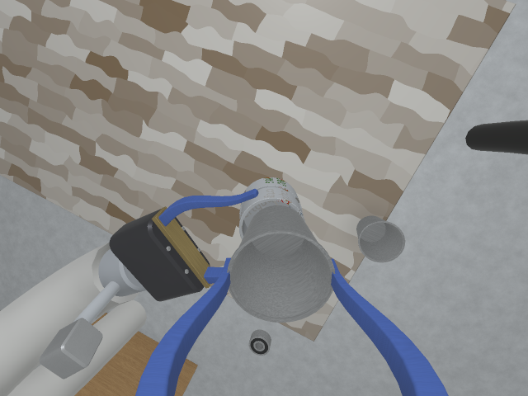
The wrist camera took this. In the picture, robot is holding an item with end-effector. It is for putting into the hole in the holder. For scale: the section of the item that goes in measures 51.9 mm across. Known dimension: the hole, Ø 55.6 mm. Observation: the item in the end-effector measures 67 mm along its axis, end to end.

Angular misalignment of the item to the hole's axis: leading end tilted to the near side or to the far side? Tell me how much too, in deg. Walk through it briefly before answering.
If it were straight, the item would be seen about 31° from end-on
It's seen about 27° from end-on
Its back end leans 31 - 27 = 4° to the near side, so its leading end points to the far side
Answer: far side, 4°
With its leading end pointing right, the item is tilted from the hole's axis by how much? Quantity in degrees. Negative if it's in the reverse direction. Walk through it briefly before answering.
Leading end at x=277, y=232
50 mm back along its center line: x=279, y=264
If it were straight, that would be at x=282, y=268
The difference has a component of 2.6 px left
At about 1.41 px/mm, that's 2.6 / 1.41 = 1.8 mm
Its back end leans asin(1.8 / 50) = 2° that way, so its leading end points right
Answer: 2
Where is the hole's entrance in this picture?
x=272, y=228
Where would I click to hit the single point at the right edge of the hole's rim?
x=302, y=225
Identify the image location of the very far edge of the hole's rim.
x=275, y=254
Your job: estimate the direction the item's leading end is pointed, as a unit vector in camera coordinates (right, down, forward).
[0.04, -0.31, 0.95]
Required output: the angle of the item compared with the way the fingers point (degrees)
0°
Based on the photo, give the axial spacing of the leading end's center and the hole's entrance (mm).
4.7 mm
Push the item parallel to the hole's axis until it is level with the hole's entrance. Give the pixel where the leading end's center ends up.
x=276, y=229
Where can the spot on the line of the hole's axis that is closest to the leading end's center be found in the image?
x=272, y=231
